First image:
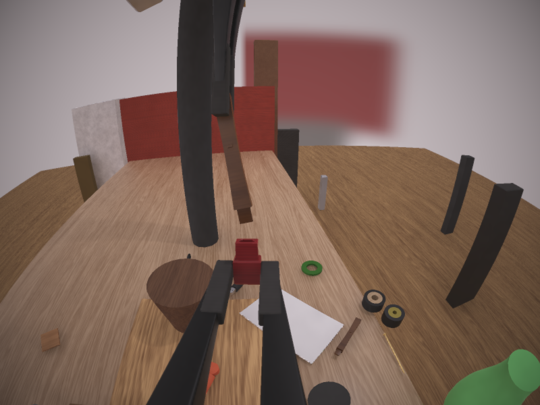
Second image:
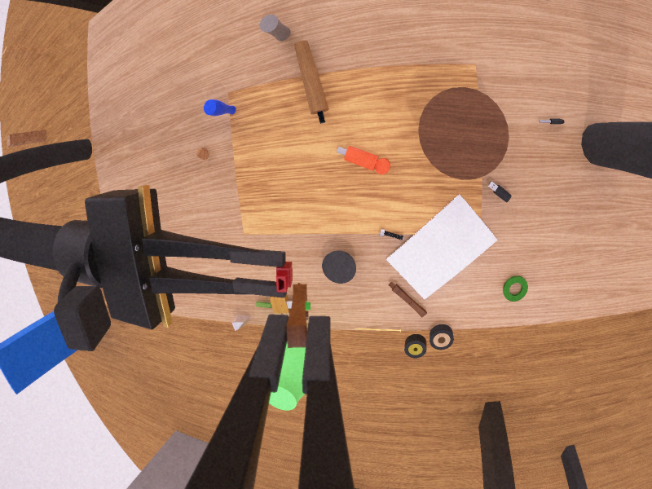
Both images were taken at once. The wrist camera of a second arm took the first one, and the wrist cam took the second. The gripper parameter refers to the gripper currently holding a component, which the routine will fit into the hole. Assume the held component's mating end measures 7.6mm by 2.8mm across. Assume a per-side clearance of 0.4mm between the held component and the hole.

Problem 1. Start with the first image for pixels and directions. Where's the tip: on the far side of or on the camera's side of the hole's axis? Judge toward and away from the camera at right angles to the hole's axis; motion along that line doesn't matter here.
Far side
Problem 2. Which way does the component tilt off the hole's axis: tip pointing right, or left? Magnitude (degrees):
Right, 11 degrees
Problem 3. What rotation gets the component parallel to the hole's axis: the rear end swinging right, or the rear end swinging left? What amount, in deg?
Right, 11 degrees
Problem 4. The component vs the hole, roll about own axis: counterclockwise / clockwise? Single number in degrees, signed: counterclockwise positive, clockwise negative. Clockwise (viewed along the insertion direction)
+2
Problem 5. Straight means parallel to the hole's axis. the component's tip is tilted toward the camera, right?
yes
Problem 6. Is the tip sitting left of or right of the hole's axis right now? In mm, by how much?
0 mm
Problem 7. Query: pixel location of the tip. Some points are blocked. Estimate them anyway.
[246, 222]
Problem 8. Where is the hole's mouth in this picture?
[246, 240]
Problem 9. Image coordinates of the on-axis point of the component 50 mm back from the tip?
[228, 134]
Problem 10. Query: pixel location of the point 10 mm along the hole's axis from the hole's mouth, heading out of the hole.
[246, 221]
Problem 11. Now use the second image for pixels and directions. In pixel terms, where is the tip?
[300, 288]
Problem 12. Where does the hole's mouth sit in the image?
[281, 284]
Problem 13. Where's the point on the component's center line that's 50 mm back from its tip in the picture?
[298, 316]
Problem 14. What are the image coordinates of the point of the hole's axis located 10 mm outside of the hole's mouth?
[279, 291]
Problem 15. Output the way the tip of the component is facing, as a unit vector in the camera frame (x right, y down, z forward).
[-0.06, -0.13, 0.99]
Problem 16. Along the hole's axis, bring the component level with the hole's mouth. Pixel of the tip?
[301, 283]
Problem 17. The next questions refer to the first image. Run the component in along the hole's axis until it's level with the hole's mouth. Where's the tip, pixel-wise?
[246, 232]
